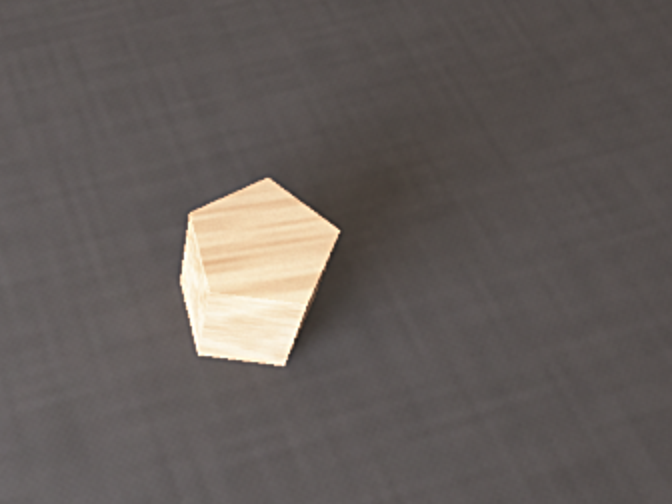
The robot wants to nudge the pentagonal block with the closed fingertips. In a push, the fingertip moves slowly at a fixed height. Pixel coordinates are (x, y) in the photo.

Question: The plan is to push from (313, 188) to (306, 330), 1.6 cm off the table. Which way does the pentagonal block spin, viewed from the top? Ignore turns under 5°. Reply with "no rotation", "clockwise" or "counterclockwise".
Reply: clockwise
